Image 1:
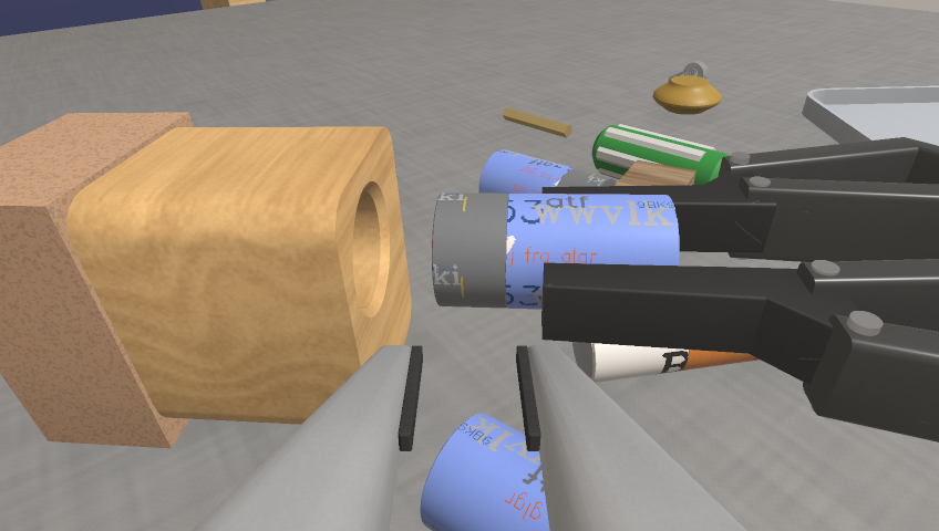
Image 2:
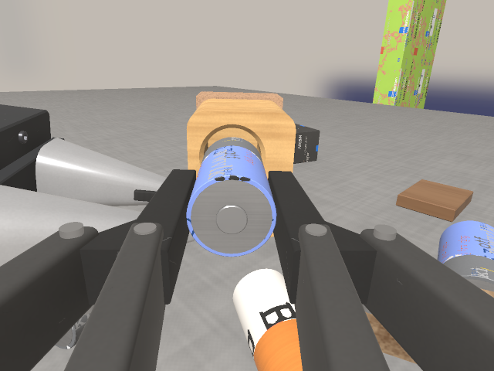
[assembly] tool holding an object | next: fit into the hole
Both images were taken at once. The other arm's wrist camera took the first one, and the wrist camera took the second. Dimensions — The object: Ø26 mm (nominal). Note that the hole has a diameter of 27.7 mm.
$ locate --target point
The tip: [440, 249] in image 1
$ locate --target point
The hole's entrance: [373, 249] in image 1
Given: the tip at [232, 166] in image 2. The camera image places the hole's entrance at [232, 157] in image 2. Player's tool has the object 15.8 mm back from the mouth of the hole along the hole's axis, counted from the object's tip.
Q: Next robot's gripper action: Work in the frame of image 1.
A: It's lined up and straight, so push it straight in.
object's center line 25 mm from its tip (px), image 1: [550, 251]
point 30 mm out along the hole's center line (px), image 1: [502, 252]
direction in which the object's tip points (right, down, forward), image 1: [-0.99, -0.02, 0.10]
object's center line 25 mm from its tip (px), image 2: [232, 187]
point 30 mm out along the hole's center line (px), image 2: [232, 178]
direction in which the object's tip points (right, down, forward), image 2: [-0.04, -0.35, 0.94]
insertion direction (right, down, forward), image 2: [-0.04, -0.35, 0.94]
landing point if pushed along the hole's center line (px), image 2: [232, 156]
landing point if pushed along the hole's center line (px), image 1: [373, 248]
